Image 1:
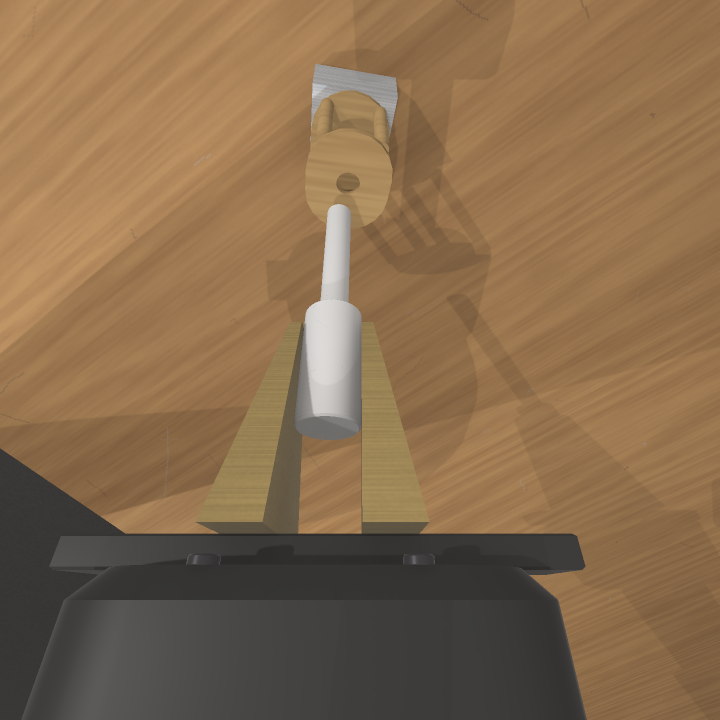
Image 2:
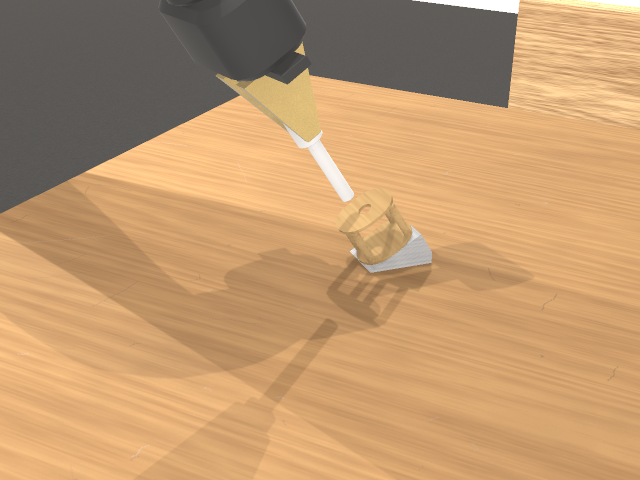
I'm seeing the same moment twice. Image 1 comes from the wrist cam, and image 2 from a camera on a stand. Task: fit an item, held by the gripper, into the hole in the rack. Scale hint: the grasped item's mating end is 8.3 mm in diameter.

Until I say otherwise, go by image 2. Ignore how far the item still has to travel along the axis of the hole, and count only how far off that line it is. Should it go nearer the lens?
Yes
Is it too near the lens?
No
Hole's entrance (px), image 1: (348, 183)
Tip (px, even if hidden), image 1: (339, 213)
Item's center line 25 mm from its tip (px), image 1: (336, 263)
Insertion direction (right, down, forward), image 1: [0.00, -0.84, 0.54]
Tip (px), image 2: (348, 197)
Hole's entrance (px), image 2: (364, 209)
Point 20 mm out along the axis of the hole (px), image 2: (349, 185)
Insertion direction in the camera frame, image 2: [0.48, 0.69, 0.55]
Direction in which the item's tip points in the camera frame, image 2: [0.48, 0.69, 0.54]
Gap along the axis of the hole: 12 mm
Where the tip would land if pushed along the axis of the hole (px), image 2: (357, 211)
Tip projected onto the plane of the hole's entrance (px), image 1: (340, 193)
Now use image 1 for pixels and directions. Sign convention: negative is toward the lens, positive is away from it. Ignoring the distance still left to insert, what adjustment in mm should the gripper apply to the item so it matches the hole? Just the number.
-4
